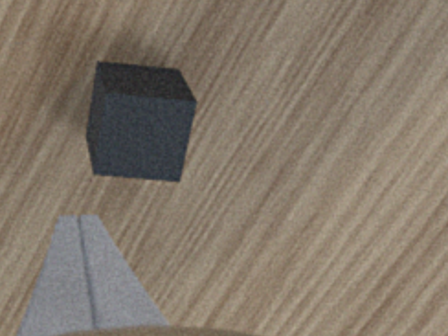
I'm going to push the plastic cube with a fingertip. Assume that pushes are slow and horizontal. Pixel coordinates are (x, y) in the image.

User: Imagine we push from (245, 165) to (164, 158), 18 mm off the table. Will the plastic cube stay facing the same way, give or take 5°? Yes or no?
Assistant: No
